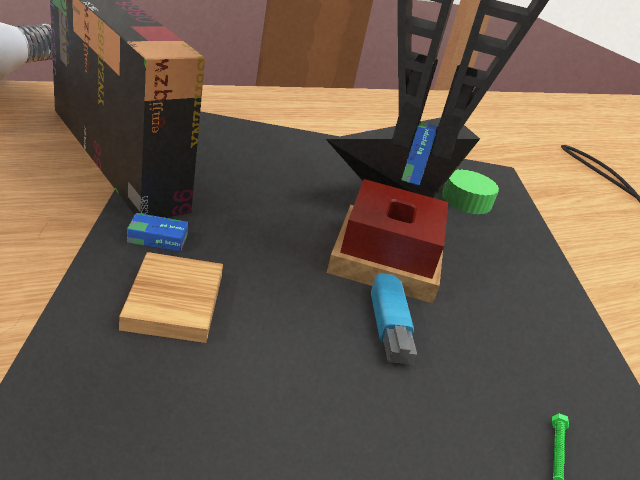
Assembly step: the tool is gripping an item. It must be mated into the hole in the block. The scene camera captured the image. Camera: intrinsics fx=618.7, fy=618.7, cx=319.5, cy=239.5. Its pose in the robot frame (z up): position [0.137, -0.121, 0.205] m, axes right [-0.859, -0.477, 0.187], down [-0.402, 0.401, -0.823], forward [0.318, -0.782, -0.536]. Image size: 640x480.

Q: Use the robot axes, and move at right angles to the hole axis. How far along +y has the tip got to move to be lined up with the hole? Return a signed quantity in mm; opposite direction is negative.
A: -12.7
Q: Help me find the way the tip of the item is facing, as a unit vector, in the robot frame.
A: [-0.04, 0.20, -0.98]
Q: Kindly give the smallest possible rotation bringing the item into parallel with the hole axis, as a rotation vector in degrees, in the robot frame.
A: [-12, -3, 0]
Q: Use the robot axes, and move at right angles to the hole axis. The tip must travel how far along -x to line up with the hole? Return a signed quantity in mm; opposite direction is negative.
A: -3.4
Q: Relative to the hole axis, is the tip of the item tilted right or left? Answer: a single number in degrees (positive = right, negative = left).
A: 0
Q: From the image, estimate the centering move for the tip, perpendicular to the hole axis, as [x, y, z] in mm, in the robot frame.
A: [3.4, -12.7, 0.0]
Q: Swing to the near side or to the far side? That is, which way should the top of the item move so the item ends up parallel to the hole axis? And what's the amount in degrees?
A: 12° to the near side
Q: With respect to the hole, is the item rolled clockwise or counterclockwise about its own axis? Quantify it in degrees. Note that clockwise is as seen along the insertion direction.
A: 3° clockwise
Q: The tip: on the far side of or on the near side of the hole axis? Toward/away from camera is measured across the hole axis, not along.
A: near side
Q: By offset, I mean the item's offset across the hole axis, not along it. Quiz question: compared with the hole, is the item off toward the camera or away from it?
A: Toward it
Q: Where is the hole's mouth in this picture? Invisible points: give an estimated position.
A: (401, 210)
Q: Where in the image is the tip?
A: (411, 179)
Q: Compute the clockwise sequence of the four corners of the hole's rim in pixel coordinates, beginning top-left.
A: (392, 198), (415, 205), (412, 223), (387, 216)
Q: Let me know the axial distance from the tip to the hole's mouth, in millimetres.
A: 24.8
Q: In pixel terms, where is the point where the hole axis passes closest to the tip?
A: (414, 169)
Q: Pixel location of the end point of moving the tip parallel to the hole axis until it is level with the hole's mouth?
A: (398, 222)
